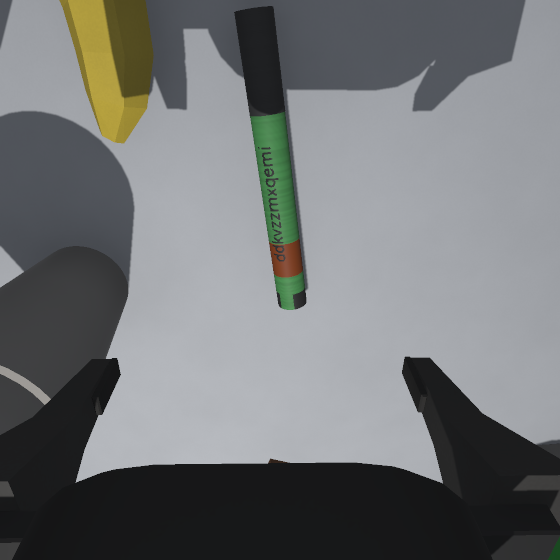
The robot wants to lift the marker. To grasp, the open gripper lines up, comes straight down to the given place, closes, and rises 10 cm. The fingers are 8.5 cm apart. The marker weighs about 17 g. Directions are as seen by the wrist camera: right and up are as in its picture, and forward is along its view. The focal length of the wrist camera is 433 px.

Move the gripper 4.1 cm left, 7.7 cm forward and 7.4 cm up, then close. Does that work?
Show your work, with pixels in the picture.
Open fingertips: (93, 178) and (272, 179)
Their height above the table: 1.0 cm
Way in: a finger hits the marker at (275, 176).
Answer: No.

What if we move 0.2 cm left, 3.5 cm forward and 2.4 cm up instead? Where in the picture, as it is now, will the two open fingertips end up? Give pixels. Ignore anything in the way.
(149, 284) and (372, 284)

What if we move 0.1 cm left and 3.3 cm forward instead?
(149, 348) and (374, 347)

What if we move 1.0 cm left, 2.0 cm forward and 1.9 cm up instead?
(112, 300) and (358, 299)

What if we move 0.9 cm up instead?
(119, 337) and (402, 336)

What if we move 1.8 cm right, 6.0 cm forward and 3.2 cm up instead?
(211, 266) and (404, 266)

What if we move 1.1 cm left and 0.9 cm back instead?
(65, 372) and (371, 370)

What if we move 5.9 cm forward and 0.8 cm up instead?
(169, 321) and (364, 320)
